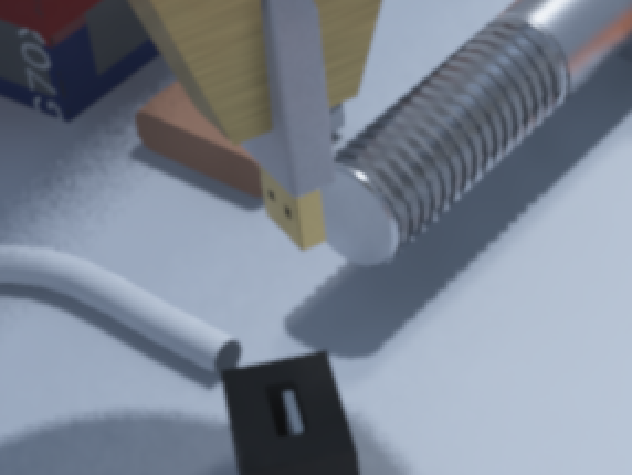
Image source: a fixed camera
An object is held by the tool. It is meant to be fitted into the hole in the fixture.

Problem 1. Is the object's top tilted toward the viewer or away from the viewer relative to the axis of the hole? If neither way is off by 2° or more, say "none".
none
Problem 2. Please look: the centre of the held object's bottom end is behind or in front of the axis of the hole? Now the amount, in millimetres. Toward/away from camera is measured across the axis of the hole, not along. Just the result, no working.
behind, 29.7 mm
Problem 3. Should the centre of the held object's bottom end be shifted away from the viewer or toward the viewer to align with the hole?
toward
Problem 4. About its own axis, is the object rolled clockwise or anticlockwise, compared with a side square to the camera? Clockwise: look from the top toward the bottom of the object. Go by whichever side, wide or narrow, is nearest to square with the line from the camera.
anticlockwise
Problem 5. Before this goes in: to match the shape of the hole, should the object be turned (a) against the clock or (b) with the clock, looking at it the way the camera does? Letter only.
b
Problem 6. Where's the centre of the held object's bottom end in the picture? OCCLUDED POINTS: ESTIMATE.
(296, 228)
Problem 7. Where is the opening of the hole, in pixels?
(286, 408)
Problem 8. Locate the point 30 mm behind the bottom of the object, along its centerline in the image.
(274, 59)
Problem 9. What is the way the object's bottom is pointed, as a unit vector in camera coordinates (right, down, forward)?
[0.06, 0.64, 0.77]
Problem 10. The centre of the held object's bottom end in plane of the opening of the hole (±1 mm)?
no
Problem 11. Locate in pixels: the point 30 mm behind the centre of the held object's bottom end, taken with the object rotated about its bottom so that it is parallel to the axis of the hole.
(273, 58)
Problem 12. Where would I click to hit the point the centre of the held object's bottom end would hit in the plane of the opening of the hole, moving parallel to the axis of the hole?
(303, 284)
